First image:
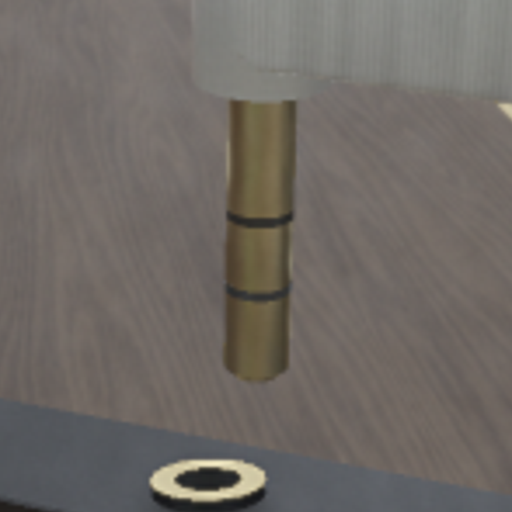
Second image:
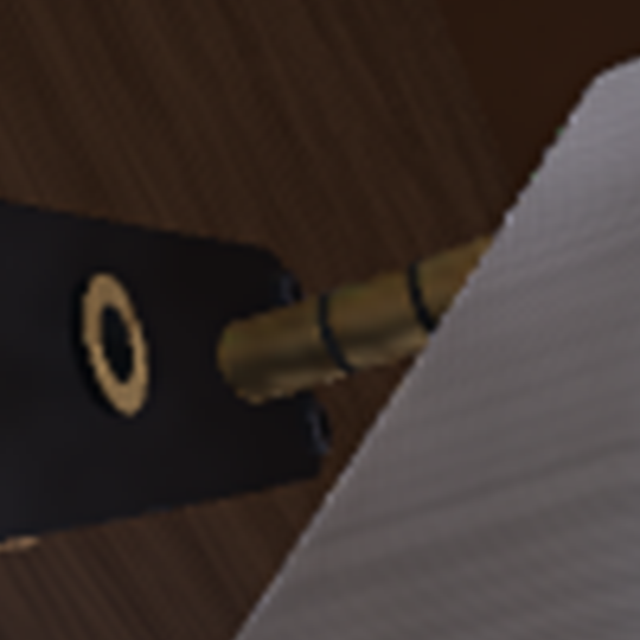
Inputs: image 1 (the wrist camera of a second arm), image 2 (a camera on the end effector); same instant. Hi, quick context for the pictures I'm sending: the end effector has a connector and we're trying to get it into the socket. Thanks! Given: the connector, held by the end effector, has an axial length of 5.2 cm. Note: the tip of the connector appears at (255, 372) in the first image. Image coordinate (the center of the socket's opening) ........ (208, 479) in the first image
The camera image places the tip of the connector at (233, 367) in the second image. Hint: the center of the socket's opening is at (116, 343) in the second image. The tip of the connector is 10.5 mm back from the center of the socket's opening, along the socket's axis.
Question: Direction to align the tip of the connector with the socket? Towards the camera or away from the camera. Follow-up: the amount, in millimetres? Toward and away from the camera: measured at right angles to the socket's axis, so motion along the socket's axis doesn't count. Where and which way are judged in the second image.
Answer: away, 3.7 mm
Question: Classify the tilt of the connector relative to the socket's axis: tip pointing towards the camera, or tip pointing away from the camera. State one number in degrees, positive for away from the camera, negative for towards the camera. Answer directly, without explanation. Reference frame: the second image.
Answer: 6.5
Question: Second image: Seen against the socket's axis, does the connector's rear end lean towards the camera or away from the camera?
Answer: towards
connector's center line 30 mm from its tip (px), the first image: (263, 78)
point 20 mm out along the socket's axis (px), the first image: (201, 283)
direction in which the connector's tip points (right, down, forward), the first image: [0.01, 0.90, 0.43]
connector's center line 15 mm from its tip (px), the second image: (408, 309)
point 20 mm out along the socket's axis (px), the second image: (353, 297)
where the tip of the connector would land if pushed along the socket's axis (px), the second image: (108, 389)
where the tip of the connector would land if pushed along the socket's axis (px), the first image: (258, 473)
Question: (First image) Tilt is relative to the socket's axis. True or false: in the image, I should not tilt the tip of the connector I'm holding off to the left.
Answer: True
